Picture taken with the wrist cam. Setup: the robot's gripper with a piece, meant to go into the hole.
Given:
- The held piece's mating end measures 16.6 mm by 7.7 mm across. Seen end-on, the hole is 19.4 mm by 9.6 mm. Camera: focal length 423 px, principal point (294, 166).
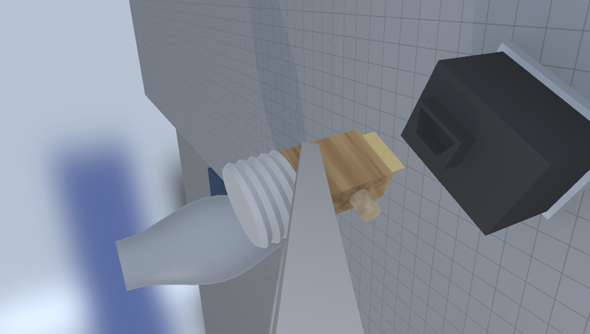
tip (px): (386, 157)
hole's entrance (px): (431, 134)
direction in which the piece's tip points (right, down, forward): [0.88, -0.27, 0.40]
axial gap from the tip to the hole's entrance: 23.1 mm
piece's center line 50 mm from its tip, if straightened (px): (240, 193)
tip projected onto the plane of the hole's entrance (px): (439, 143)

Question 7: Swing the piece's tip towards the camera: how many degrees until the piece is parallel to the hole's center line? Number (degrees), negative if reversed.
-1

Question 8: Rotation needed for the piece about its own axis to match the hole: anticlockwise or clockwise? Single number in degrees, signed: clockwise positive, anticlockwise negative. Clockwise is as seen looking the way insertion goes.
0

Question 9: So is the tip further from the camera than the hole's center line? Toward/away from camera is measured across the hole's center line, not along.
no
